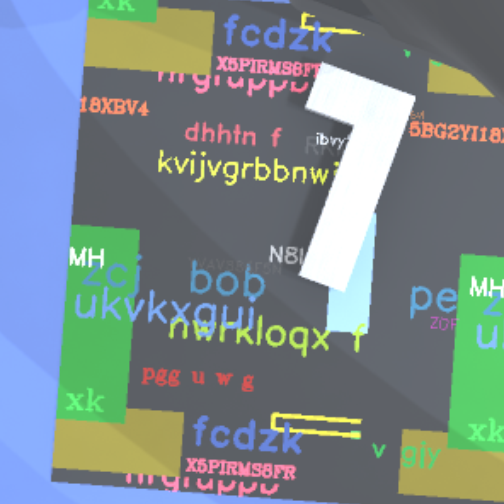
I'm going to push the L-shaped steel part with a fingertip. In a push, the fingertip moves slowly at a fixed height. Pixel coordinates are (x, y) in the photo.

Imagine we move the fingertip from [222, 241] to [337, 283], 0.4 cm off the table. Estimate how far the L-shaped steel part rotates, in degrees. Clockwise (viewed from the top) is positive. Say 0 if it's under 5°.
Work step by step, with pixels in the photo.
In the photo, it goes mostly right.
The center of mass is at [353, 167].
The push's line passes below the center of mass.
Pushing right, below the center of mass, turns it counterclockwise.
Answer: -21
